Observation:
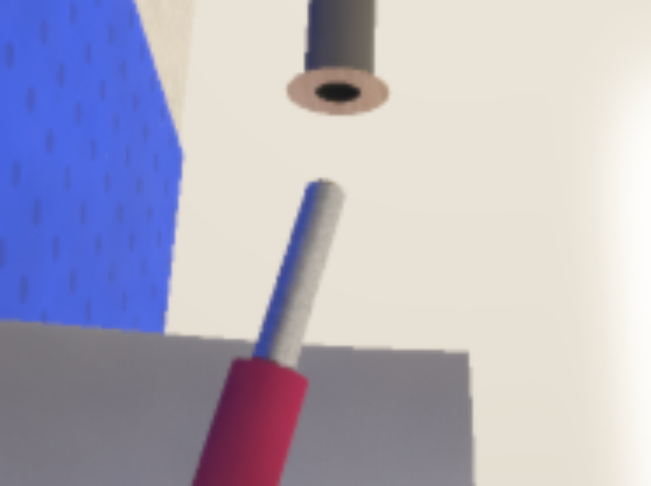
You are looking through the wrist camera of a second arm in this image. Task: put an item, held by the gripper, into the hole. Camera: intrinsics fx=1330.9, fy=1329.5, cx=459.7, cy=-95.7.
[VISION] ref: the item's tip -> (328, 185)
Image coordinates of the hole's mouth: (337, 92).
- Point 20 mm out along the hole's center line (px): (328, 281)
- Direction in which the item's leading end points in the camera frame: [0.23, -0.81, 0.54]
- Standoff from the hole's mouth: 11.8 mm
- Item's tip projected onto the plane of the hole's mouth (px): (334, 76)

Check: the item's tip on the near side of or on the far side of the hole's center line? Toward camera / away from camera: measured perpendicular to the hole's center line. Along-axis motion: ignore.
Near side

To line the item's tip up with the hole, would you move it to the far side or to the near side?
Far side

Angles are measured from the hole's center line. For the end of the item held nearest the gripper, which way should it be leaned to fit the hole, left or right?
right

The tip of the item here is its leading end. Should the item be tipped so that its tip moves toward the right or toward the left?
Its tip should move toward the left.

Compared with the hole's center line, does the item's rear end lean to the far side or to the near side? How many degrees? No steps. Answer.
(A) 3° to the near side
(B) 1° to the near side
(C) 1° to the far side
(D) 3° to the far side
D
